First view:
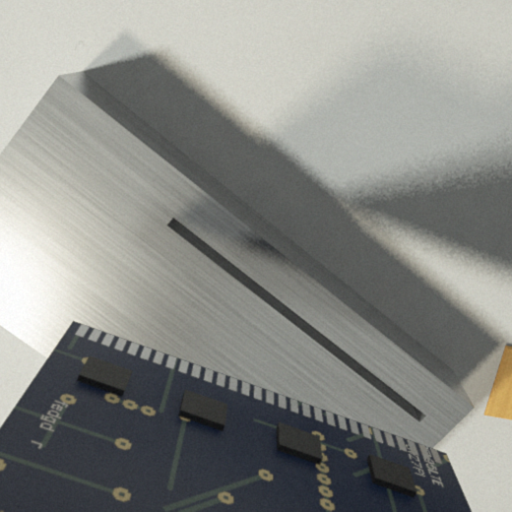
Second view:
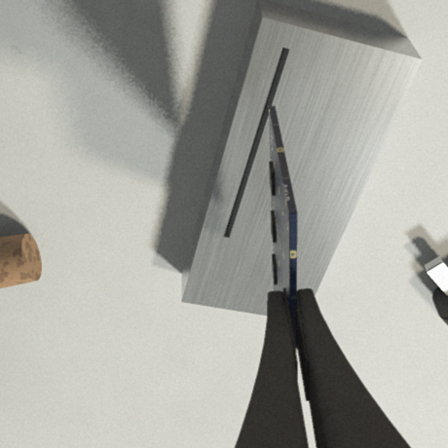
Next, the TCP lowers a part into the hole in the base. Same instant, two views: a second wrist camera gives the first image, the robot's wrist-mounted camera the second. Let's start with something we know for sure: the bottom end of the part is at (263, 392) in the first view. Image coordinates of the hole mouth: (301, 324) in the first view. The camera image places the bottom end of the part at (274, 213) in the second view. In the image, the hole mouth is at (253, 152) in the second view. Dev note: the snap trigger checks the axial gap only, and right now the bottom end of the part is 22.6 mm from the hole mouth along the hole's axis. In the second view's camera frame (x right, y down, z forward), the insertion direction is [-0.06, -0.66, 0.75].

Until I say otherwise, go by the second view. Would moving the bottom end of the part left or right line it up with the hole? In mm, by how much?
3.3 mm left
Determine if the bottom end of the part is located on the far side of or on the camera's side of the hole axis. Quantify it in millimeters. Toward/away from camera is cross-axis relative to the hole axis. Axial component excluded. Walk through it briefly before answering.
The second view: leading end at (274, 213), hole at (253, 152)
The first view: leading end at (263, 392), hole at (301, 324)
Let g be the gap along the axis, d the offset away from the second view's camera, and s the offset to the right in the second view
s ≈ 3.3 mm
In the second view it looks 16.8 mm out along the axis: 0.49 g + 0.87 d - 0.01 s = 16.8
In the first view it looks 9.7 mm out along the axis: 0.41 g - 0.36 d + 0.84 s = 9.7
Solving: g = 22.7 mm, d = 6.6 mm
=> 6.6 mm to the far side
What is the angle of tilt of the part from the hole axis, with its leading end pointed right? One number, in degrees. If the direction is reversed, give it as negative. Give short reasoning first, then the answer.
Leading end at (274, 213)
30 mm back along its center line: (285, 285)
If it were straight, that would be at (285, 285)
The difference has a component of 0.0 px left
At about 4.23 px/mm, that's 0.0 / 4.23 = 0.0 mm
Its tail end leans asin(0.0 / 30) = 0° that way
=> 0
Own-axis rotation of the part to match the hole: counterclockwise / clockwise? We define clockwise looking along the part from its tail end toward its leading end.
Clockwise
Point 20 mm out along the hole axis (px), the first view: (308, 376)
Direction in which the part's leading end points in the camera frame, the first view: [0.00, -0.26, 0.97]
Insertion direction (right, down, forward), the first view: [0.00, -0.26, 0.97]
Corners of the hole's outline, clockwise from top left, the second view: (281, 49), (289, 51), (229, 236), (224, 234)
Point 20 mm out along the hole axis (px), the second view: (258, 189)
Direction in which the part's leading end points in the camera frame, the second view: [-0.06, -0.66, 0.75]
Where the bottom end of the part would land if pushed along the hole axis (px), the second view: (267, 169)
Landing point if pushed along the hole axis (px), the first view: (263, 330)
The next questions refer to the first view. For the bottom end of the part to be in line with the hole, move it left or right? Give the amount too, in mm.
7.2 mm right
